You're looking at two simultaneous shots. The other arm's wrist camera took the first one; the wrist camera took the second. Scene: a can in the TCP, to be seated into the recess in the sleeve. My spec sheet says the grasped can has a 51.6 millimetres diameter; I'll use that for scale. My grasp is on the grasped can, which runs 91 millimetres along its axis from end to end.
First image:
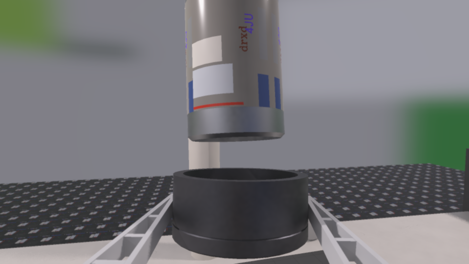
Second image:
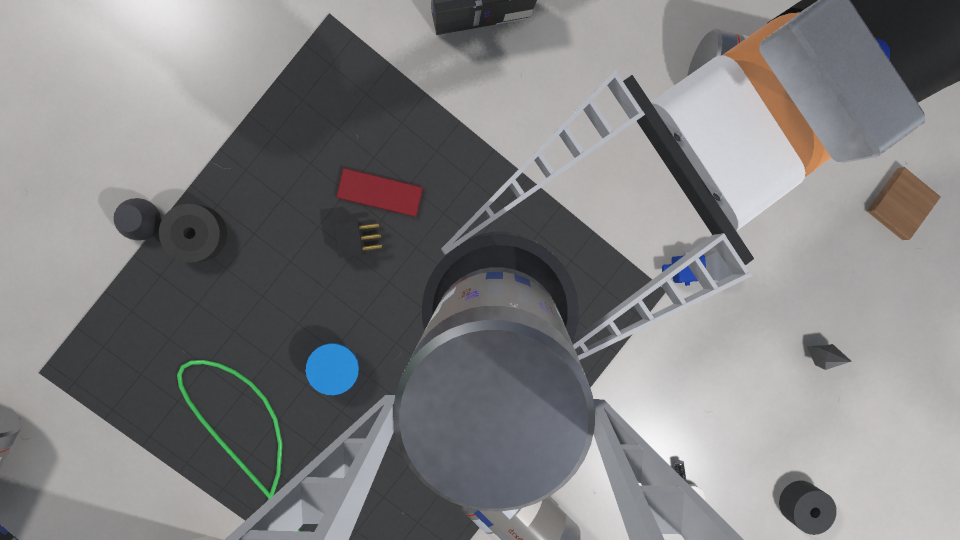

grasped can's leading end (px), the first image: (236, 139)
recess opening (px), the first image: (240, 173)
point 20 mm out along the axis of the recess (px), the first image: (240, 134)
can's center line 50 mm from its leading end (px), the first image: (233, 49)
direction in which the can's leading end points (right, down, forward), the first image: [0.03, 1.00, -0.08]
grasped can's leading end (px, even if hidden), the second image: (497, 328)
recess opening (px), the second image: (499, 312)
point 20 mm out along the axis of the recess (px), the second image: (499, 321)
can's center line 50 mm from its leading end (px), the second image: (495, 368)
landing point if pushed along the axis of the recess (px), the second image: (497, 320)
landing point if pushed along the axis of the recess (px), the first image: (236, 172)

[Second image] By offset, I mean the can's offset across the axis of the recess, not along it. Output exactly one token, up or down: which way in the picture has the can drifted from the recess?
down

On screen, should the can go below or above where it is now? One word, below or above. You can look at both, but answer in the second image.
above

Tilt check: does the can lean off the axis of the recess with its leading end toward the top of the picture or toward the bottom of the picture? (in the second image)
up

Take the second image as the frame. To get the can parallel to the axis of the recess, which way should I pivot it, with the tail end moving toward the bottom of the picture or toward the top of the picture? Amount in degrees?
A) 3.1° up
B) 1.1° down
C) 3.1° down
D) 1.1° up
A
